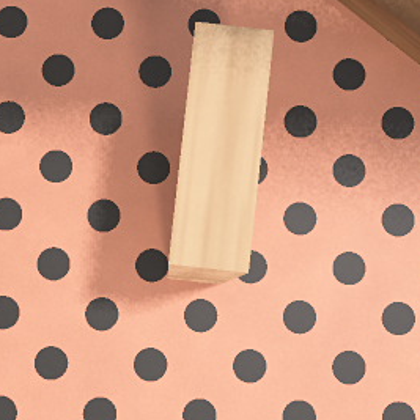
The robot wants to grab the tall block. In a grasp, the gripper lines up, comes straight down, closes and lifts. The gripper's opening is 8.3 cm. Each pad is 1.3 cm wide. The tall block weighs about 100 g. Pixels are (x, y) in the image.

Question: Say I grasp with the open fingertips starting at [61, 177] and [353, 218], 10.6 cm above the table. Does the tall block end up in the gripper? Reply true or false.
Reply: true
